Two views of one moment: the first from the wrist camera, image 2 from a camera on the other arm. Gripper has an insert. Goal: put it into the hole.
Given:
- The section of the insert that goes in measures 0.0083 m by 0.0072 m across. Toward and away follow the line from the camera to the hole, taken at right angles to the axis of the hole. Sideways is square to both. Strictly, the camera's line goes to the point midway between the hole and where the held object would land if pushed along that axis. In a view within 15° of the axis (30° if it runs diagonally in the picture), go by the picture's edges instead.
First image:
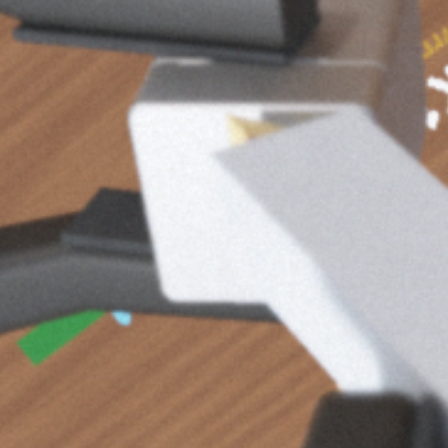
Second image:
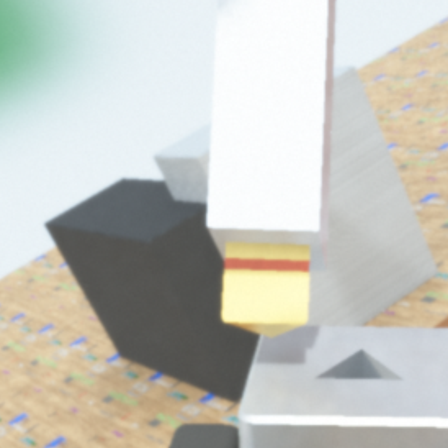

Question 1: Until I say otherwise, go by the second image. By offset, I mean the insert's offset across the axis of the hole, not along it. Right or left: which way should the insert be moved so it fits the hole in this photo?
right
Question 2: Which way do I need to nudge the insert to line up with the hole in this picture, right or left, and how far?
Right, 9.3 mm
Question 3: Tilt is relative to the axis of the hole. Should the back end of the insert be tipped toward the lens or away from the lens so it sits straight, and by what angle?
Toward the lens, 34°
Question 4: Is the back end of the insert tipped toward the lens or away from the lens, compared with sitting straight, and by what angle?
Away from the lens, 34°
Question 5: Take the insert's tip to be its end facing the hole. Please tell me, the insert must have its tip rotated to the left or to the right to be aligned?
To the right.
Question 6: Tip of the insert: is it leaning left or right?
Left.
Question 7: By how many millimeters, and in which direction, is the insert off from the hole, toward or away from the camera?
1.5 mm away from the camera
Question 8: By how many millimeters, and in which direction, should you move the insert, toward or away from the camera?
1.5 mm toward the camera
